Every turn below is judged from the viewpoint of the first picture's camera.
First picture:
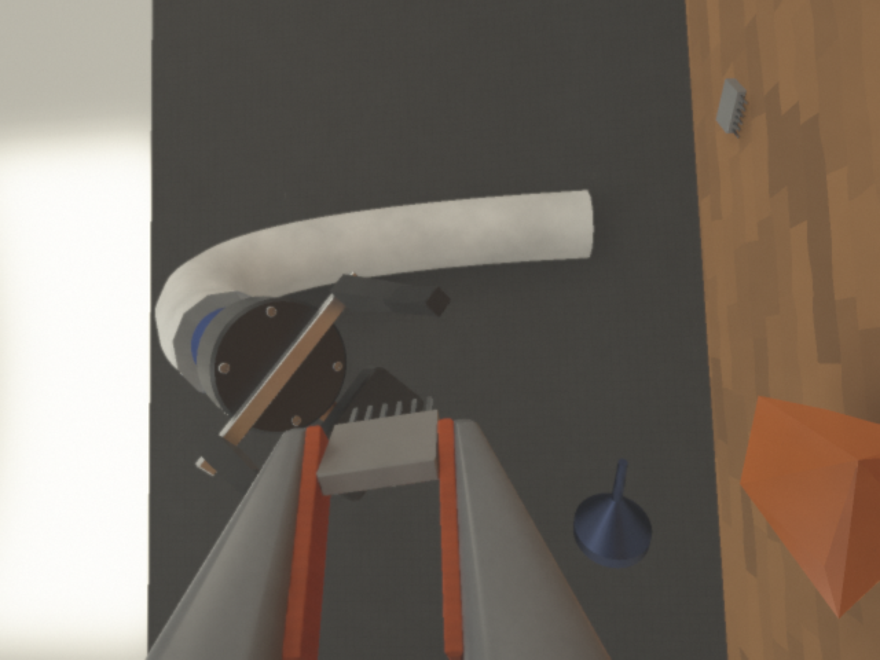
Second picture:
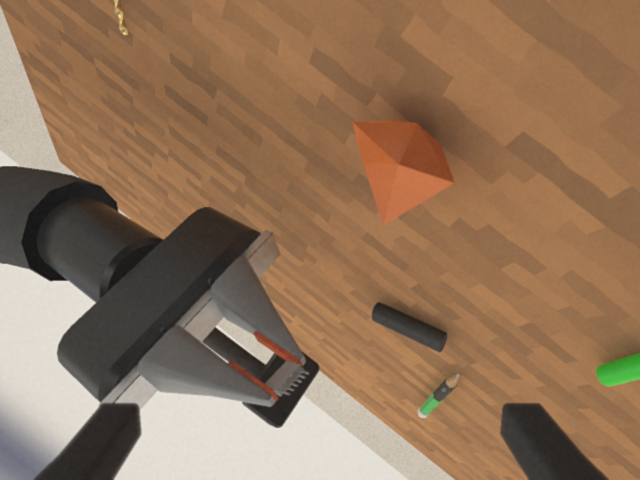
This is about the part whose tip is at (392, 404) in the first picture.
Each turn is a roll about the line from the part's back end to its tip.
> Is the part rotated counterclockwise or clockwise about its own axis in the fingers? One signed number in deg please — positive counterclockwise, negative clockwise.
6
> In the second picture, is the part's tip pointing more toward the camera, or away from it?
Toward
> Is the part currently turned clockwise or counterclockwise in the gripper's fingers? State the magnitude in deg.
Counterclockwise, 6°
